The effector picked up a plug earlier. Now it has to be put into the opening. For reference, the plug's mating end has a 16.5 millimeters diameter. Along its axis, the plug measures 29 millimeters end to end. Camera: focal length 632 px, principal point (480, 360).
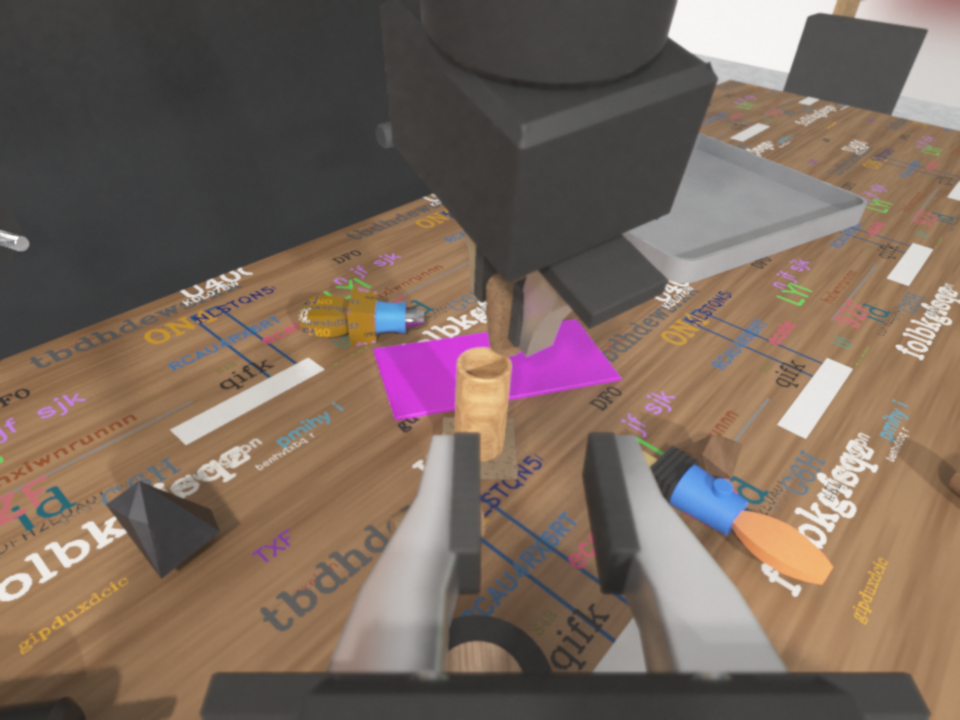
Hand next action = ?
Swing the plug's back end 17° away from the camera, pivoting on its tip. Shift the plug 8 mm left and 10 mm toward the camera. Then guide it straight in.
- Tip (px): (506, 341)
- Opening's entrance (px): (484, 363)
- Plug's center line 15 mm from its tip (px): (509, 315)
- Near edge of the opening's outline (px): (482, 377)
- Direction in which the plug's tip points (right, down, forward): [-0.03, 0.58, 0.81]
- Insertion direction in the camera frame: [-0.05, 0.79, 0.61]
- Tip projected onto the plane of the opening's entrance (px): (506, 347)
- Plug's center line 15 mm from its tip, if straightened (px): (510, 307)
